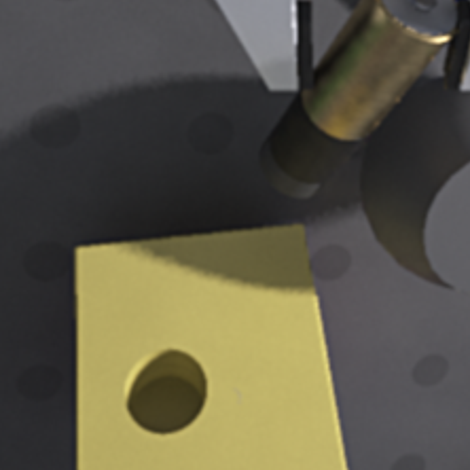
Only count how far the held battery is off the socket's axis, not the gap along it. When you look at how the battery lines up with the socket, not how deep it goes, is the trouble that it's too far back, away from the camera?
Yes

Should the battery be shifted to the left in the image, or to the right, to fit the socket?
It should be shifted to the left.

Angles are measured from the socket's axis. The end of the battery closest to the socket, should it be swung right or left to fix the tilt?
It should be swung right.

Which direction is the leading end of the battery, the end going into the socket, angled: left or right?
left

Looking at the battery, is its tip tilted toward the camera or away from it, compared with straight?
toward
